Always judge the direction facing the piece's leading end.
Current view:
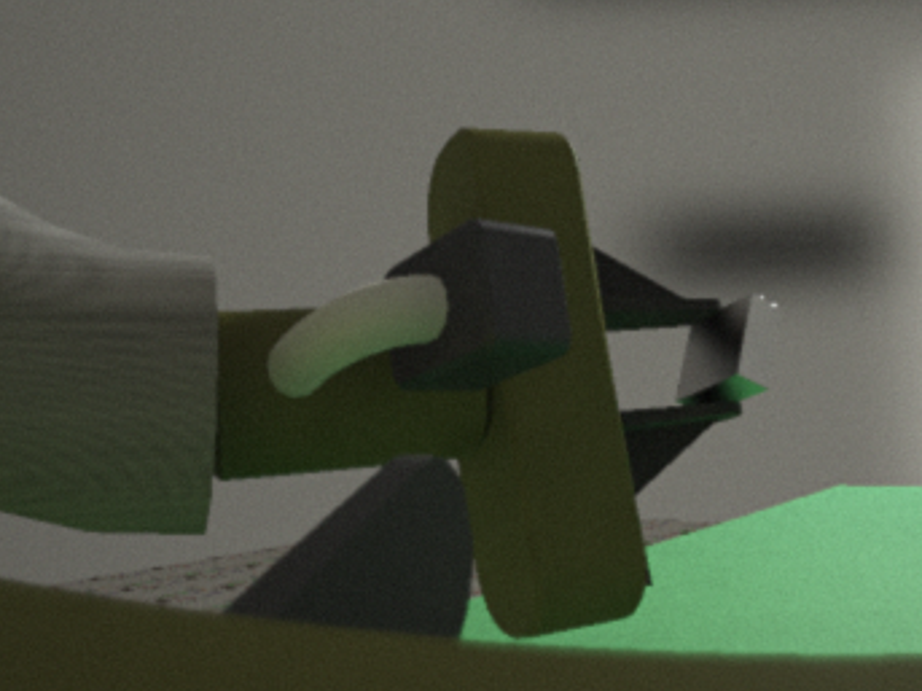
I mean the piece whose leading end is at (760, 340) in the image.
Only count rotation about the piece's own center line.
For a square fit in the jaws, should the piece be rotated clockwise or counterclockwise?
counterclockwise
